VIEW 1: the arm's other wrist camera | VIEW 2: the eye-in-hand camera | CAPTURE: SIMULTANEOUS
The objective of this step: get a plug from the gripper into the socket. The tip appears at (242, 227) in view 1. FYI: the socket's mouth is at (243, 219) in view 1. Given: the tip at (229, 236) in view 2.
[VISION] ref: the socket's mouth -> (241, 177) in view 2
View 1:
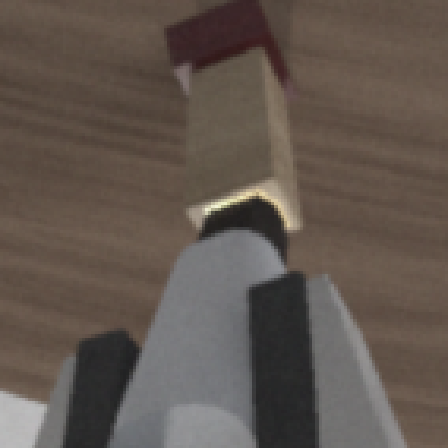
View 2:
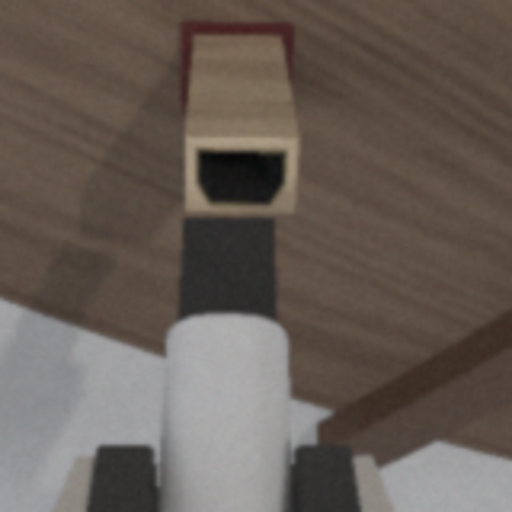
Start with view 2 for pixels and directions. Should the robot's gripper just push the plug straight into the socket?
Not yet. Swing the plug's back end 18 degrees to the near side, pivoting on its tip. Shift the plug 1.9 mm right and 4.9 mm to the near side. Then guide it straight in.
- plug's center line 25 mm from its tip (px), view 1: (225, 301)
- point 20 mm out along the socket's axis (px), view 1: (247, 302)
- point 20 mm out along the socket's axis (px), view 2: (243, 252)
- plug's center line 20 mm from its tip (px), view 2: (227, 356)
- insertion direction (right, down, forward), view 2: [0.00, -0.43, 0.90]
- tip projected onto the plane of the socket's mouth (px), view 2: (228, 207)
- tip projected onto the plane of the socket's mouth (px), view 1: (240, 195)
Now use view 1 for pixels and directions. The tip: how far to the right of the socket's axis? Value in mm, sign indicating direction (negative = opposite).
-0.3
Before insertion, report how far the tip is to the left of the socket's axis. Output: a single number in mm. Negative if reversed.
0.3
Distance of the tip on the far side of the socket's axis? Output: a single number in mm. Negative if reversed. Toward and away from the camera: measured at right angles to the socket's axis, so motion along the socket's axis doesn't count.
-5.3
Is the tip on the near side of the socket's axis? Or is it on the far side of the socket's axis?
near side
